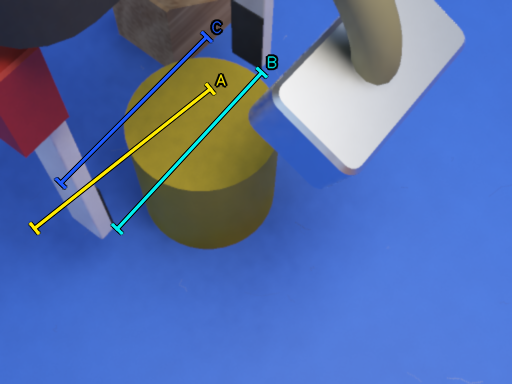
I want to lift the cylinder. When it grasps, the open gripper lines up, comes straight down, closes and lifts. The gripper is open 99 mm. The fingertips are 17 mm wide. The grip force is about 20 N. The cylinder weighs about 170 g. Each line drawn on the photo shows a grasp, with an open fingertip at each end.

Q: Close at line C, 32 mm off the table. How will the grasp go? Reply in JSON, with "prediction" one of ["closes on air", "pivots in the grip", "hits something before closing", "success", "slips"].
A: {"prediction": "closes on air"}
